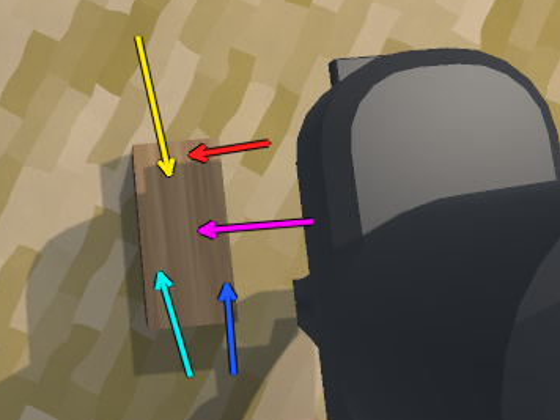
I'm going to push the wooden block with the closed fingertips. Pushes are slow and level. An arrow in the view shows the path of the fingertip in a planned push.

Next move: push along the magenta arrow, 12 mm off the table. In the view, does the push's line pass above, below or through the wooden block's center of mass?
Through it

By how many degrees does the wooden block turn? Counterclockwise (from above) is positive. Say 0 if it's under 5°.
0
